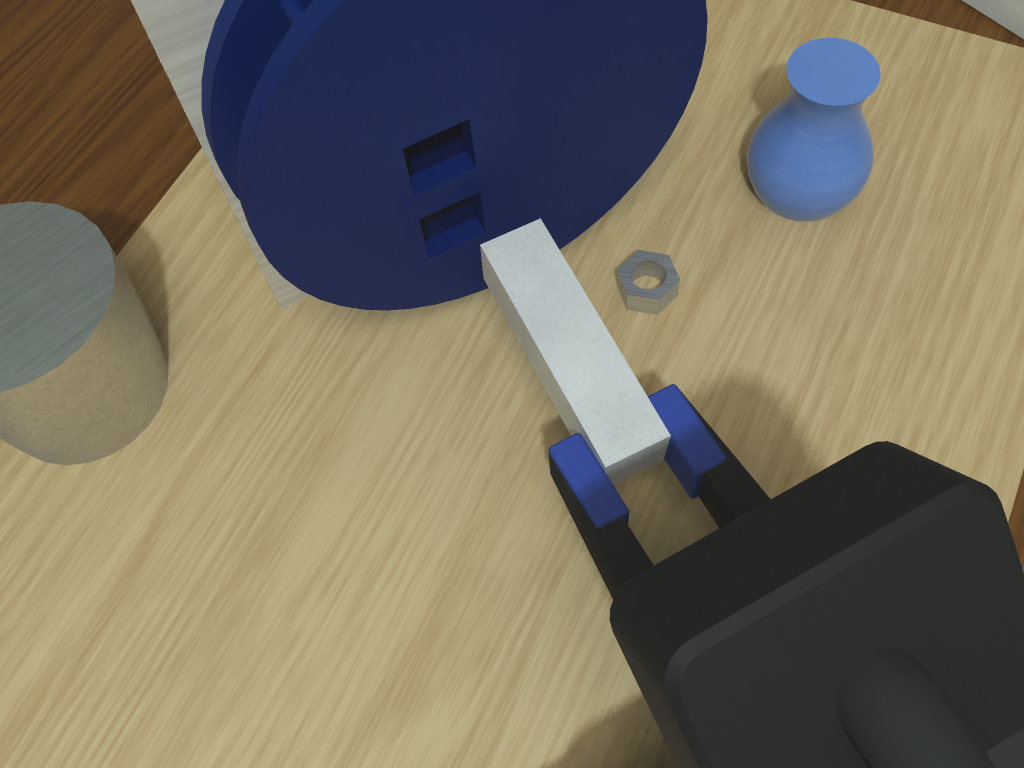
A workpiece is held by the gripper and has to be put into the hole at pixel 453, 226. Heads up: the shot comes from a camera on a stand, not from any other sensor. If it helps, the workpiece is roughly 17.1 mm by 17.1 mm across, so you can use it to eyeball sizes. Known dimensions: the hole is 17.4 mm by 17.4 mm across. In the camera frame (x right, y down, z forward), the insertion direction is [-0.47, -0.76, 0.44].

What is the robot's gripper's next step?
Tilt the workpiece's back end 3° right and 4° towards the camera, pivoting on its tip. Shift the workpiece 9 mm left and 4 mm towards the camera. Then slide it straight in.
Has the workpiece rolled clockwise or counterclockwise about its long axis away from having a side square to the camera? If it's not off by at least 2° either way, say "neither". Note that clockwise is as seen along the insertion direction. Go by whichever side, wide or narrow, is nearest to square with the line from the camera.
Clockwise
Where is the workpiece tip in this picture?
(511, 249)
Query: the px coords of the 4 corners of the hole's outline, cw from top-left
(419, 219), (480, 191), (485, 232), (428, 258)
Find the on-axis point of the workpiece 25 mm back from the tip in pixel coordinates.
(555, 325)
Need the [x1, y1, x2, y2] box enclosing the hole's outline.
[419, 191, 485, 258]
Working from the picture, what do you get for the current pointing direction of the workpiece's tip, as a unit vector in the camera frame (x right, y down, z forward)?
[-0.45, -0.81, 0.37]
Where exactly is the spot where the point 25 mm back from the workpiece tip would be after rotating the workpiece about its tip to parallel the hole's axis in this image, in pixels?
(557, 320)
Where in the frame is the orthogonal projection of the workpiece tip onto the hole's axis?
(476, 261)
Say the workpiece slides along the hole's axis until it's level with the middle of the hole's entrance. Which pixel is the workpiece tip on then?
(488, 214)
